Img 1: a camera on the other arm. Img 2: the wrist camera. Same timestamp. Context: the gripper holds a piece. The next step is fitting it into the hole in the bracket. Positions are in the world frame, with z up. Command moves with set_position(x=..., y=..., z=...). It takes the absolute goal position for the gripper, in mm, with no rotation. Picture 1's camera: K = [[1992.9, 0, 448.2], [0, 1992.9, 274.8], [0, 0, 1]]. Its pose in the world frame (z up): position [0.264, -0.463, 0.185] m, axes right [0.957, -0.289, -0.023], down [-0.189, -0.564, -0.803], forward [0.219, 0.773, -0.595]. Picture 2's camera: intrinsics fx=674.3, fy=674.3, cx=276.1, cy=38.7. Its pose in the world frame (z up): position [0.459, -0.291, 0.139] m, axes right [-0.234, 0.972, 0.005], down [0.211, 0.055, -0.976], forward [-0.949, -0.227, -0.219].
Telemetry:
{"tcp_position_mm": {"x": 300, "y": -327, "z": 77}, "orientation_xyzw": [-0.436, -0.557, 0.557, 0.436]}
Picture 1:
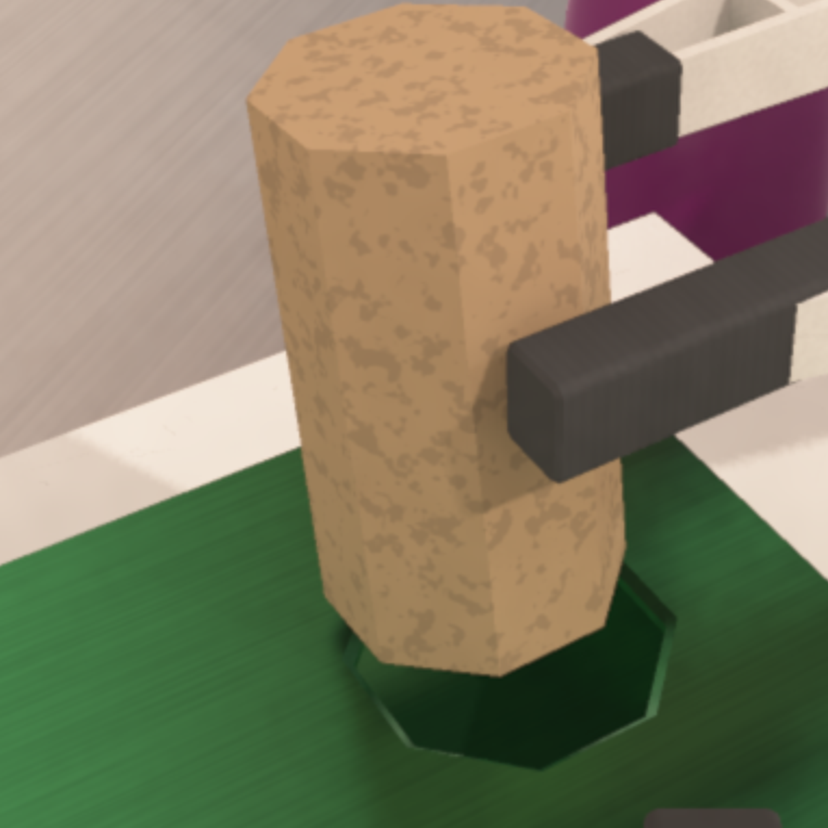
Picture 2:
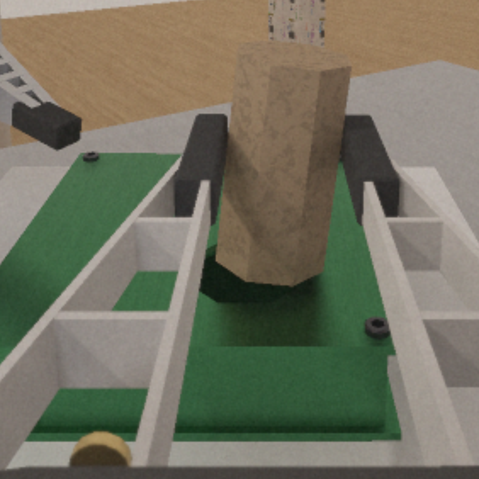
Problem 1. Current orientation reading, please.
[-0.436, -0.557, 0.557, 0.436]
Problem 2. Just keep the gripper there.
set_position(x=300, y=-327, z=77)
